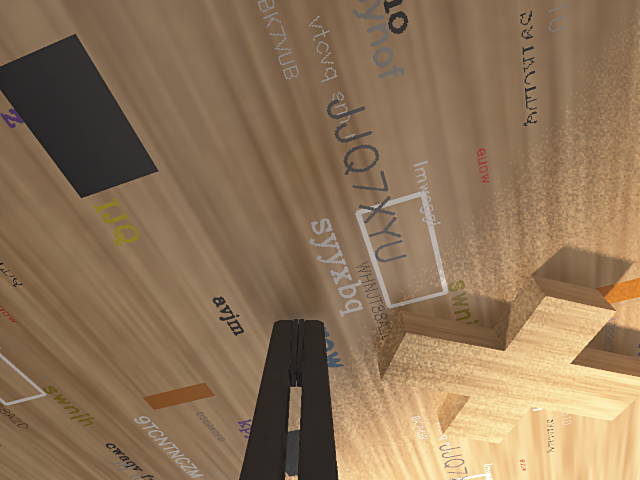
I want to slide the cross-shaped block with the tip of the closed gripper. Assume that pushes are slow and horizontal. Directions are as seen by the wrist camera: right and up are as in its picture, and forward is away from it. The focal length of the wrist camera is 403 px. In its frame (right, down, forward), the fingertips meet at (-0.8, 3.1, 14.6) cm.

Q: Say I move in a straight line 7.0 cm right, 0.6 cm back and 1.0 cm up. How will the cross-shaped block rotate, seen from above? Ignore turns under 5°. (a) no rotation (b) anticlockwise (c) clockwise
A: c
